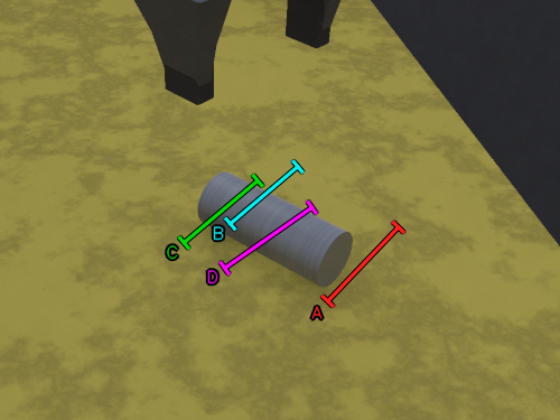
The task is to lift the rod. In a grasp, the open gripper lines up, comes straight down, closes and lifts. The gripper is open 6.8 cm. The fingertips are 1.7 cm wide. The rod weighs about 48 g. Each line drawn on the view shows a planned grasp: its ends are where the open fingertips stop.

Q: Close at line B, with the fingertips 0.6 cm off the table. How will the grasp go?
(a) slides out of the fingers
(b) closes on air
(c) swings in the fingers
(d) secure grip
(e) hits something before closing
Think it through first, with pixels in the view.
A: Open fingertips: [230, 223] and [297, 166]
Way in: a finger hits the rod at [244, 194].
Answer: e
